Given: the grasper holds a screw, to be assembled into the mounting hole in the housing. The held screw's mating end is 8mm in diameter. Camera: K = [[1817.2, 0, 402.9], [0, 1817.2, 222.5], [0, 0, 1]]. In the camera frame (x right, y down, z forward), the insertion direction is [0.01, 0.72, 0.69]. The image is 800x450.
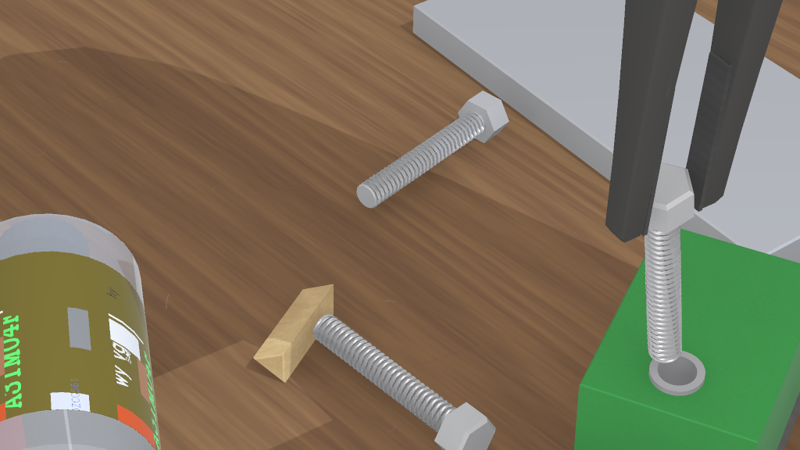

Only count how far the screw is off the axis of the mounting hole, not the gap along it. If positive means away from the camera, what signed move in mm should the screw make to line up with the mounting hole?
-3.8 mm
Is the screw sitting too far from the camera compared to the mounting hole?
Yes
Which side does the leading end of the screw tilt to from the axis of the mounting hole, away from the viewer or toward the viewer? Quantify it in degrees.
away, 6 degrees
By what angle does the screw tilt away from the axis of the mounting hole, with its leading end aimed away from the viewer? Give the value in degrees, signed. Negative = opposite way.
6
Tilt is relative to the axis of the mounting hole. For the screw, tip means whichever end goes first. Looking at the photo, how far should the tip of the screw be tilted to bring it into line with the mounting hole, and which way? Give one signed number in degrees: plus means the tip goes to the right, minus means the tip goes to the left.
-5°
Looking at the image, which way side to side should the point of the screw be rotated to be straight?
Left
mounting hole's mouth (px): x=677, y=370
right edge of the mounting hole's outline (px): x=697, y=373
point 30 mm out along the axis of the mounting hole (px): x=689, y=279
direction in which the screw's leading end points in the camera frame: [0.12, 0.66, 0.74]
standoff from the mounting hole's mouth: 2.0 mm
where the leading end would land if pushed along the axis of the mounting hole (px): x=664, y=356
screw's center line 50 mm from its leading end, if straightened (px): x=684, y=192
